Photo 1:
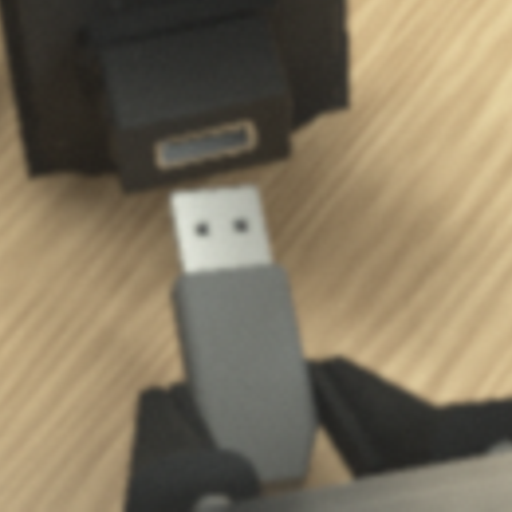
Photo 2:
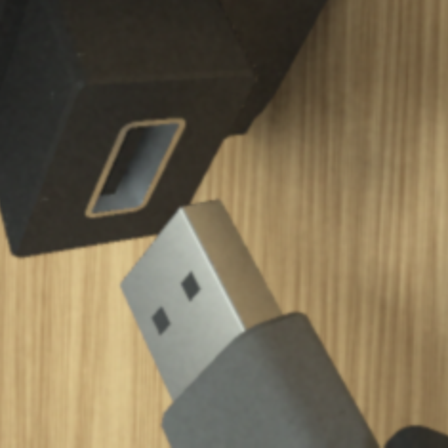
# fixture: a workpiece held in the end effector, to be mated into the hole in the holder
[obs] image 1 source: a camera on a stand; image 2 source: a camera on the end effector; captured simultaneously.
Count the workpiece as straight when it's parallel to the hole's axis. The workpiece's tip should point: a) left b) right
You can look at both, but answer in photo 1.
a
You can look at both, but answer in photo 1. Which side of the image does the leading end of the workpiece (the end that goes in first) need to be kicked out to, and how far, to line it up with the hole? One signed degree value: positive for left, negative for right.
4°
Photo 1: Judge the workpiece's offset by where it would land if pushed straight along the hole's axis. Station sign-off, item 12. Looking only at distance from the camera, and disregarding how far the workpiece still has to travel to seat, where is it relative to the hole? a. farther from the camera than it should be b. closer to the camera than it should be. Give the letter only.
a
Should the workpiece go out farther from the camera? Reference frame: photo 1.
No
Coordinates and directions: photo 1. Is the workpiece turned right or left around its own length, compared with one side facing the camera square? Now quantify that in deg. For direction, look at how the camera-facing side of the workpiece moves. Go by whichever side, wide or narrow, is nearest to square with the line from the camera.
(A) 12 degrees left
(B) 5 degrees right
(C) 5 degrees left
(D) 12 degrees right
D
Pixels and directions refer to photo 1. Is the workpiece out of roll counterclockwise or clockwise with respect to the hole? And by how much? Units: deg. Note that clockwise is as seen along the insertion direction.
Clockwise, 9 degrees
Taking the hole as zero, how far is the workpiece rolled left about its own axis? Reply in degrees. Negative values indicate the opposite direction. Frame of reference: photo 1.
-9
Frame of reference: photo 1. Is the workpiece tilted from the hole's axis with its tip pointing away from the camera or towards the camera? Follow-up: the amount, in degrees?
Towards, 7 degrees
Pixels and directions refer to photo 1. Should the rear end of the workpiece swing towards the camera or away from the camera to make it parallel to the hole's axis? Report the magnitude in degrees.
Towards, 7 degrees
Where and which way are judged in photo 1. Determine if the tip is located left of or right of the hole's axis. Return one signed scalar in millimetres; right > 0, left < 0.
-1.0
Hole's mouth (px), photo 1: (205, 144)
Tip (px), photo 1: (211, 196)
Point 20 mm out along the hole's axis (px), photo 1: (239, 269)
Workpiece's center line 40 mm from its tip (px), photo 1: (266, 485)
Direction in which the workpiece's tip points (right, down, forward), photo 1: [-0.16, -0.77, 0.62]
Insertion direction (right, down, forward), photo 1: [-0.21, -0.67, 0.71]
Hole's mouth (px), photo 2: (134, 168)
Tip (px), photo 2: (168, 241)
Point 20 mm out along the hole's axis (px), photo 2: (210, 369)
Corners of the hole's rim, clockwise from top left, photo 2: (128, 126), (180, 122), (139, 206), (90, 213)
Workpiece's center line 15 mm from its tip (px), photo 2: (247, 398)
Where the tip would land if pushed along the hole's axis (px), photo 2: (142, 173)
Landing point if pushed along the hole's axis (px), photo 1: (199, 150)
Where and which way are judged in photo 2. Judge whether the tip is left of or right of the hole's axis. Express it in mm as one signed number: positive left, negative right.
-0.5
